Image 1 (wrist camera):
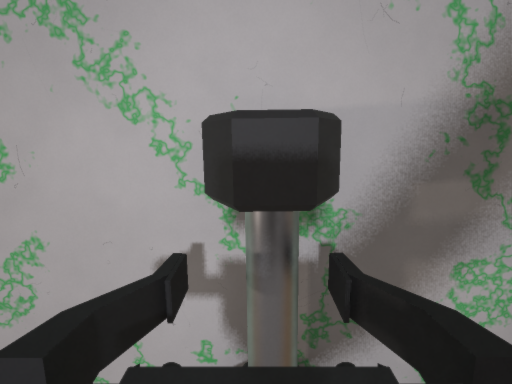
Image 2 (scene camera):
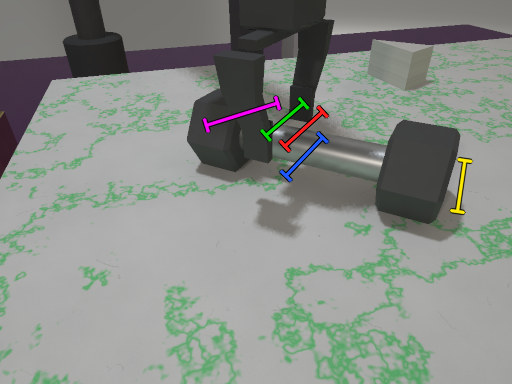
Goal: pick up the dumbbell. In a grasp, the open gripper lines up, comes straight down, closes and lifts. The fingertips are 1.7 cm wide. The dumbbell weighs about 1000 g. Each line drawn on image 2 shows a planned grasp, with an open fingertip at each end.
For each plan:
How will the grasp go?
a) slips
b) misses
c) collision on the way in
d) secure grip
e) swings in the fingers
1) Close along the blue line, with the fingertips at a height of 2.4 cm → d
